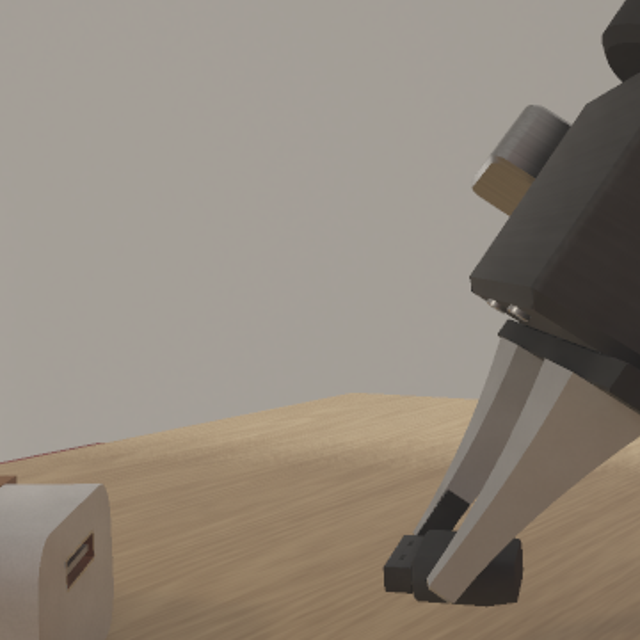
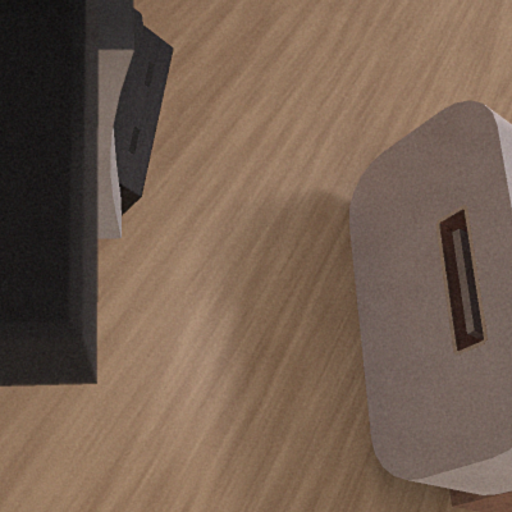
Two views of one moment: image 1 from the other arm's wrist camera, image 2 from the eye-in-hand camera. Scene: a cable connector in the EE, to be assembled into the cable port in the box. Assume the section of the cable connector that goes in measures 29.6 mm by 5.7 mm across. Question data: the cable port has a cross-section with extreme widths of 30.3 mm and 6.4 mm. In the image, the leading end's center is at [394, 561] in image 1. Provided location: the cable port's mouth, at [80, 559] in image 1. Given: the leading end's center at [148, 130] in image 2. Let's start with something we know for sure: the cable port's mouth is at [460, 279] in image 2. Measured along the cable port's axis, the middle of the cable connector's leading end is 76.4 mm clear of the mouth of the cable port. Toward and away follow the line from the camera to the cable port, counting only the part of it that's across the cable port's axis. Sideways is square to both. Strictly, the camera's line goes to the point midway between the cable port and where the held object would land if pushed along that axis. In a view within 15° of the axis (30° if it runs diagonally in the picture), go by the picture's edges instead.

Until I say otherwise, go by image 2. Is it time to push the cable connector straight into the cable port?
Not yet. Swing the cable connector's back end 8.5 degrees toward the bottom of the picture and 8.6 degrees toward the viewer, pivoting on its leading end. Then push it straight in.

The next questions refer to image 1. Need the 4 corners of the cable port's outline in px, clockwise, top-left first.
[92, 532], [93, 556], [67, 589], [66, 562]

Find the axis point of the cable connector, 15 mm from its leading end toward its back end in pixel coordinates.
[460, 566]

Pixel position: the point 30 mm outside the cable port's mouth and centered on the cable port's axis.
[199, 560]

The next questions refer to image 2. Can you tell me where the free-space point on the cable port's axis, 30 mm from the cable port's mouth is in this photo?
[362, 232]

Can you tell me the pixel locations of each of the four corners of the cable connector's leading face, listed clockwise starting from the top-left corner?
[174, 48], [142, 197], [120, 218], [153, 71]

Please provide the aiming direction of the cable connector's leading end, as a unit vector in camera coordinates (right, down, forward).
[0.78, 0.34, 0.53]

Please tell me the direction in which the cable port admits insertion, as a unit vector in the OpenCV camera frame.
[0.78, 0.14, 0.60]

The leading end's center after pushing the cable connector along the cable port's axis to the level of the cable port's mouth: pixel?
[461, 279]

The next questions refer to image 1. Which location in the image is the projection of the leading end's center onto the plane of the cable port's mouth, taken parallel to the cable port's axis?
[80, 558]
